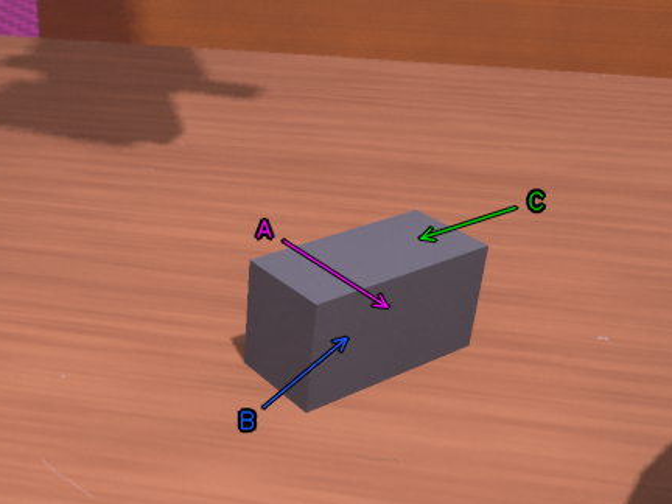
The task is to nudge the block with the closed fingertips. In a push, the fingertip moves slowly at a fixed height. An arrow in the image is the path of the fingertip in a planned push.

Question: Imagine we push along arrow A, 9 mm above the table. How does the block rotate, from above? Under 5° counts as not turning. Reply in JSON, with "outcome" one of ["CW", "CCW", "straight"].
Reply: {"outcome": "CW"}
